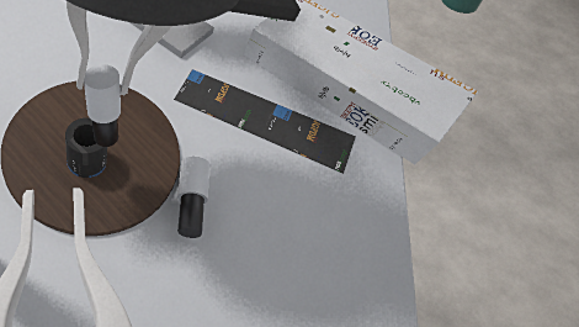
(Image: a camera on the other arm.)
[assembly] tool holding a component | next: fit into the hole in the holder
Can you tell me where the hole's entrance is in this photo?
x=86, y=134

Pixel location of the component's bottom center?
x=106, y=137

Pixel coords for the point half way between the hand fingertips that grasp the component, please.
x=101, y=90

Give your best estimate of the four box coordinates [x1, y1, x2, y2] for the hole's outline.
[73, 124, 99, 146]

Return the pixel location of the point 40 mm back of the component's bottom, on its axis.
x=101, y=83

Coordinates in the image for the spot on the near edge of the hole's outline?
x=86, y=146

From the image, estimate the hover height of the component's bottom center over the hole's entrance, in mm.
12.1 mm

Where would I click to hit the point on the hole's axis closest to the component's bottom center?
x=86, y=122

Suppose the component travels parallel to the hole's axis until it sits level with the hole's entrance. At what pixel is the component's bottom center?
x=105, y=149

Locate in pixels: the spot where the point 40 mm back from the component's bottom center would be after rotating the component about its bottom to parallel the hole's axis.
x=109, y=90

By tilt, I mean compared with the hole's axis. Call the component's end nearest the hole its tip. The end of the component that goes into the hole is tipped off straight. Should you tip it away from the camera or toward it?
away

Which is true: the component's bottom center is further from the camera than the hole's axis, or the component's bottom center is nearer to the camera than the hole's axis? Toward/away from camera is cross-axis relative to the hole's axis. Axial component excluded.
Nearer

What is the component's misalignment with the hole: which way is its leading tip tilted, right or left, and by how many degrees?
Right, 5.0 degrees

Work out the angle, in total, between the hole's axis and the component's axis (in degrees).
8.2 degrees
